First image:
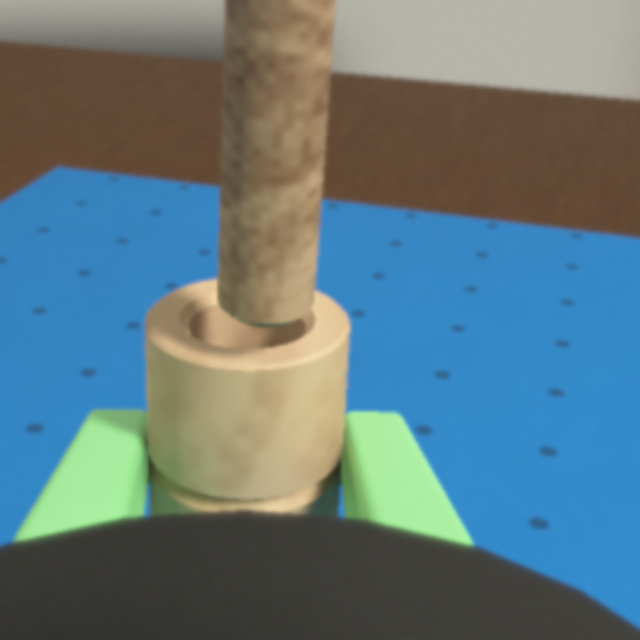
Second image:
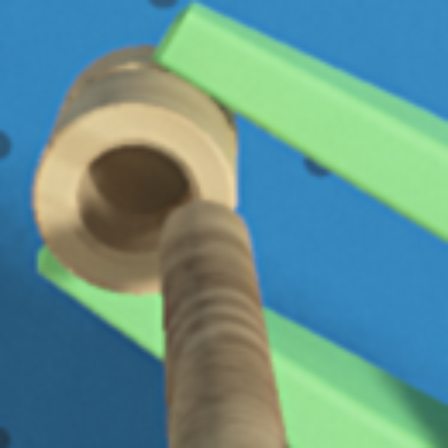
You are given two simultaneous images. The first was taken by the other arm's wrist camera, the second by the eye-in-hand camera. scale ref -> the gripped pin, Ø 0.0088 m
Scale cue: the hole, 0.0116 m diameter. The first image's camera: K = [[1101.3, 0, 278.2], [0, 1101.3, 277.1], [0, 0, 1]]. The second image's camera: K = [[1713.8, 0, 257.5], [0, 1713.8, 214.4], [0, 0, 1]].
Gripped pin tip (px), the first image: [265, 308]
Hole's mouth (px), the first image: [247, 317]
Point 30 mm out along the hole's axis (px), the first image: [252, 8]
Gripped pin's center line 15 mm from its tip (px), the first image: [272, 153]
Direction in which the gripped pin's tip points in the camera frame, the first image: [-0.05, 0.88, 0.46]
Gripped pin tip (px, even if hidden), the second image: [203, 239]
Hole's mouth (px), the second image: [133, 202]
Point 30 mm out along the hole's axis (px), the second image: [110, 319]
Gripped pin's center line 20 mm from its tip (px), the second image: [213, 321]
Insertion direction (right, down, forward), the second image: [0.00, -0.33, 0.94]
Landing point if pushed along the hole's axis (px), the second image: [204, 224]
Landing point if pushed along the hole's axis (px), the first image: [264, 351]
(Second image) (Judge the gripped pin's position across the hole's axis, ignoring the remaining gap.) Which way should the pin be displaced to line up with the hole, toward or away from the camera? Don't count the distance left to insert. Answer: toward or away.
toward
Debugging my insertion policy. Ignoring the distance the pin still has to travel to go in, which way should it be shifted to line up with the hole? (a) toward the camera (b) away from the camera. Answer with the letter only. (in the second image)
a
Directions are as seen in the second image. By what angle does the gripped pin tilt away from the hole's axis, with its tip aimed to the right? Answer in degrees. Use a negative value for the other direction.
-4
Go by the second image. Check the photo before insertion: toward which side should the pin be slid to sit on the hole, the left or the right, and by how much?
The left, 7 mm
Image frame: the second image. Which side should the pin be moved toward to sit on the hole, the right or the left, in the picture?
left
